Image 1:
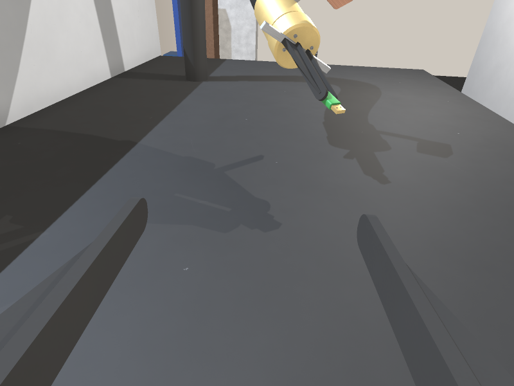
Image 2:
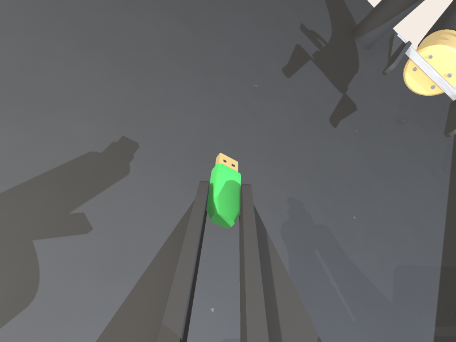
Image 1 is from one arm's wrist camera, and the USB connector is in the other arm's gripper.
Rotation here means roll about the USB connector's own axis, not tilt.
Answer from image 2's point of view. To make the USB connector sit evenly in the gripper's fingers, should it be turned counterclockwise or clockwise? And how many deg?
counterclockwise, 28°
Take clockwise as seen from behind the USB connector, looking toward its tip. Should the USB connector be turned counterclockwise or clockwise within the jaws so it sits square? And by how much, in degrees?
counterclockwise, 28°
